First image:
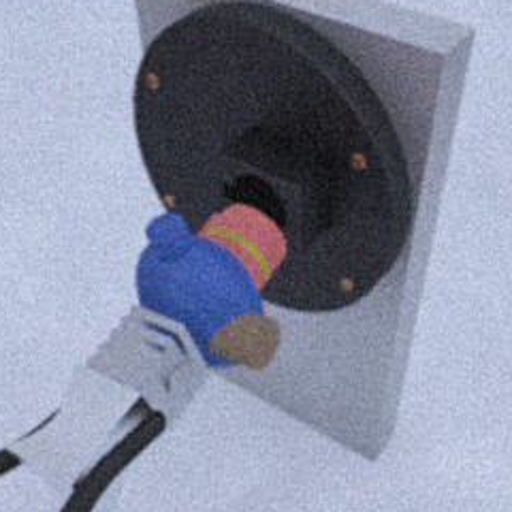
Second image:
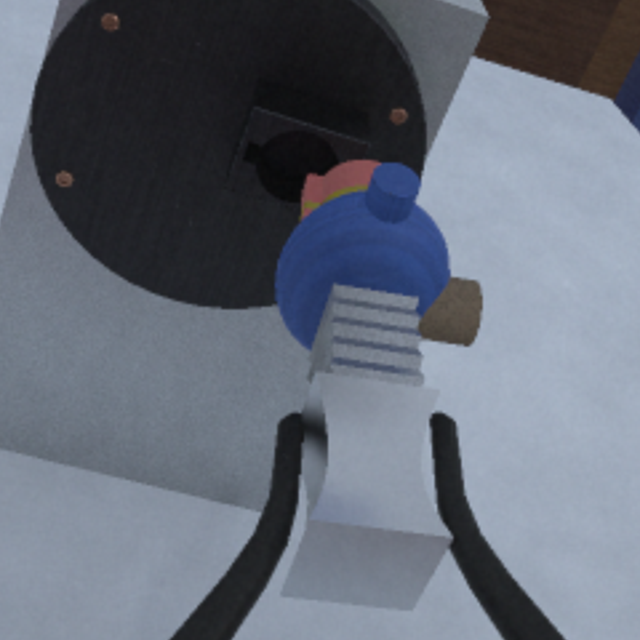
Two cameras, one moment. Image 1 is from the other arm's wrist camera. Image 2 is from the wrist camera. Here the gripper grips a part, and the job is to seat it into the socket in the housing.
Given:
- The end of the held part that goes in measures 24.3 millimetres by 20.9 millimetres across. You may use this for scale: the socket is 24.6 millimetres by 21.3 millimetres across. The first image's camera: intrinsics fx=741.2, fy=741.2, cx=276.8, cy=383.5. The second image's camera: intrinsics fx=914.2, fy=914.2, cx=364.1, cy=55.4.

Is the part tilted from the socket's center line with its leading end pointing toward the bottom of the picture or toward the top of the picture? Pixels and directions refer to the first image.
Up
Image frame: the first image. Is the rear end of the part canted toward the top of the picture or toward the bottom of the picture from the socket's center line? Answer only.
Down
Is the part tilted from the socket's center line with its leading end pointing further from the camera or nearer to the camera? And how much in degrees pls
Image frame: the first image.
Nearer, 8°
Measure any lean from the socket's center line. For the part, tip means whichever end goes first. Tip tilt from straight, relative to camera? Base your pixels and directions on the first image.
8° toward the camera.
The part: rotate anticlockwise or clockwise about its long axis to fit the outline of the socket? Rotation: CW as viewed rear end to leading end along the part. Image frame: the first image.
Clockwise
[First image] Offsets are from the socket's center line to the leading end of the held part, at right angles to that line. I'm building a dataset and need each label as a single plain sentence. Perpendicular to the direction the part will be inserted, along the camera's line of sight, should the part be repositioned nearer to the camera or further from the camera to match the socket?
It should be repositioned further from the camera.
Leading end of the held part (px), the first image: [256, 231]
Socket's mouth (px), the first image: [258, 205]
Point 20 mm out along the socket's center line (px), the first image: [218, 239]
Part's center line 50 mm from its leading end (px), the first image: [152, 368]
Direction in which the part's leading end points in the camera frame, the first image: [0.53, -0.78, 0.35]
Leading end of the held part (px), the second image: [361, 191]
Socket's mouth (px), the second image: [297, 167]
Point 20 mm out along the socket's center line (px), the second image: [295, 207]
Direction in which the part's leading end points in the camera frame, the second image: [-0.01, -0.56, 0.83]
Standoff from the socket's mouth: 1.92 cm
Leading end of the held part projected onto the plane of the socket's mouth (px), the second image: [358, 154]
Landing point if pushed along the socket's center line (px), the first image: [295, 197]
